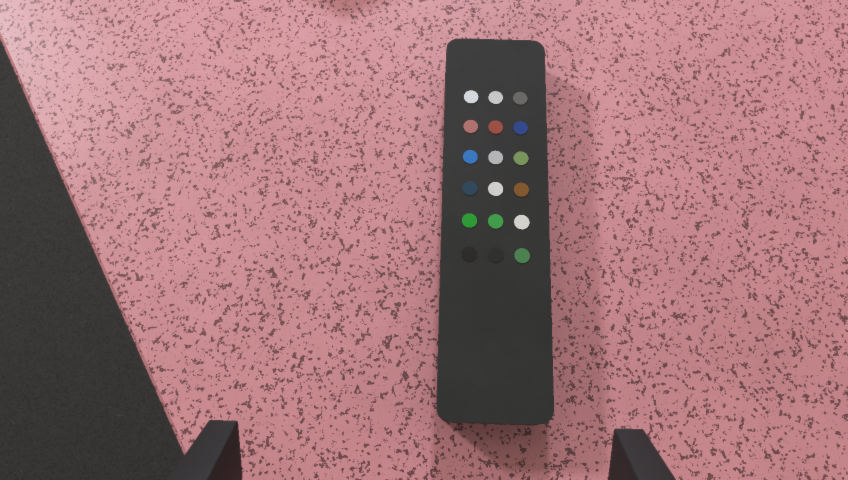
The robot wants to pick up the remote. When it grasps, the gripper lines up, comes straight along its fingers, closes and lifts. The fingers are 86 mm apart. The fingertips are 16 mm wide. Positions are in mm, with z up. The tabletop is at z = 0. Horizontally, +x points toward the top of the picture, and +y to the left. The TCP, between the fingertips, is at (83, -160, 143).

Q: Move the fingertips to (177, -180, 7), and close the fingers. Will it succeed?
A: Yes

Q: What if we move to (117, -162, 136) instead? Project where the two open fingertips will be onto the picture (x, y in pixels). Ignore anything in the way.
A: (269, 309) and (601, 316)

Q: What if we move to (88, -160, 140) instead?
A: (246, 427) and (604, 435)

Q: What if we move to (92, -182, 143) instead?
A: (336, 409) and (700, 416)

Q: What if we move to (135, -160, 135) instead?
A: (264, 244) and (585, 250)

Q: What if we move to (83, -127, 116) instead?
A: (149, 449) and (464, 455)
